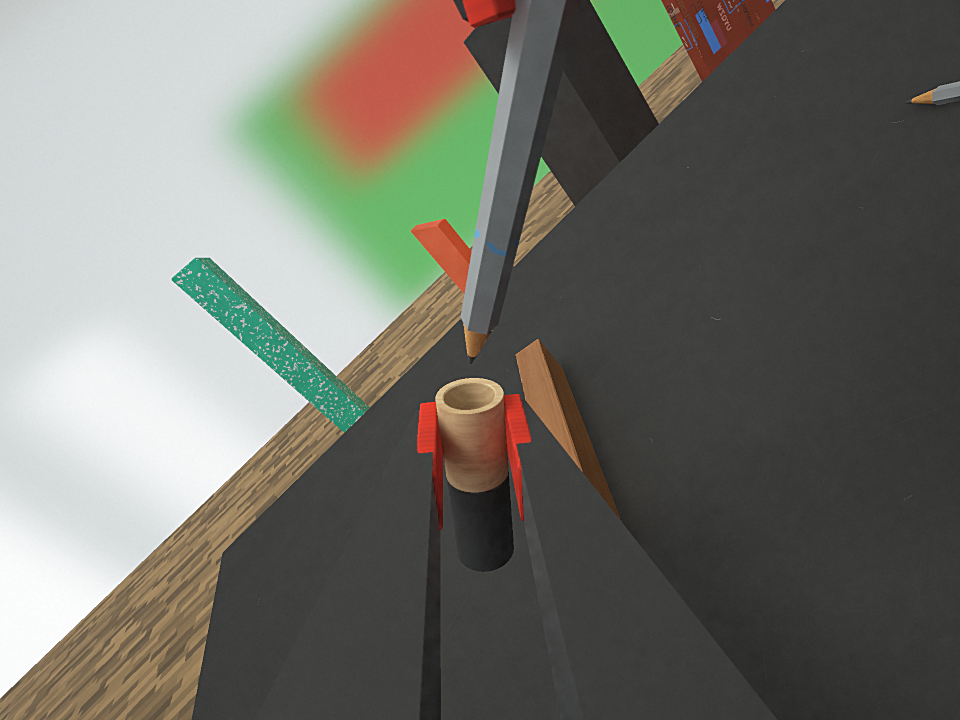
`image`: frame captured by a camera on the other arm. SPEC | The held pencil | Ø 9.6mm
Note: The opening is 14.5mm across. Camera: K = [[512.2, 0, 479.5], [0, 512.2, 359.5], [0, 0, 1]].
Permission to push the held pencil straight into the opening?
No. Tilt the held pencil's tail end 11.3 deg left and 23.2 deg to the far side, pivoting on its leading end. Then guide it straight in.
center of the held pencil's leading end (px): [470, 362]
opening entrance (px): [469, 395]
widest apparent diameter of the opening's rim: 51 px
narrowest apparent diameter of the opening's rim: 27 px
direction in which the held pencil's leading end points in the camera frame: [-0.15, 0.64, 0.75]
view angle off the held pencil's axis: 40.5 deg
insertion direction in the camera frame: [0.08, 0.88, 0.46]
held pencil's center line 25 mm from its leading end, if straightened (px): [461, 275]
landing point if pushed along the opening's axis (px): [473, 392]
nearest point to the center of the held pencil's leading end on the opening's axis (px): [466, 365]
